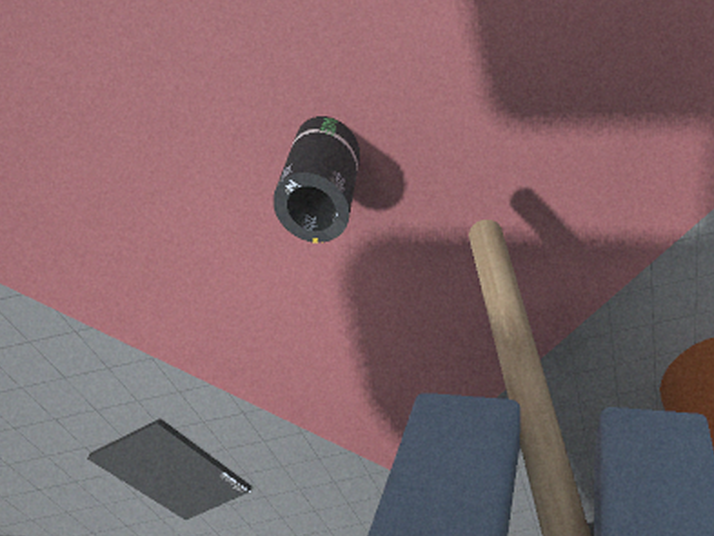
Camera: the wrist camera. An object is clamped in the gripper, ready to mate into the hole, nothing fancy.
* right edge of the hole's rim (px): [336, 212]
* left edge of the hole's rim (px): [287, 205]
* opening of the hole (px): [311, 209]
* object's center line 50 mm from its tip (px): [559, 508]

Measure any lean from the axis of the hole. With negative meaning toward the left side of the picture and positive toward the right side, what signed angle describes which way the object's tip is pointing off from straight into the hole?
-7°

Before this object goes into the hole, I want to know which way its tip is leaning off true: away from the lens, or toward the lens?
Toward the lens

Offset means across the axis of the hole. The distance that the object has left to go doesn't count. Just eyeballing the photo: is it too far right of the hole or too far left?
It's too far right.

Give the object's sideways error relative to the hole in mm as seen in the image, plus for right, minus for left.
+26.8 mm
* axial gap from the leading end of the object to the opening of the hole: 2.8 mm
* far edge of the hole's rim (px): [312, 230]
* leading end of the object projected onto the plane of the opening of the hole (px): [484, 225]
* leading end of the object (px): [485, 233]
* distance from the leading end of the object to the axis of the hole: 26.8 mm
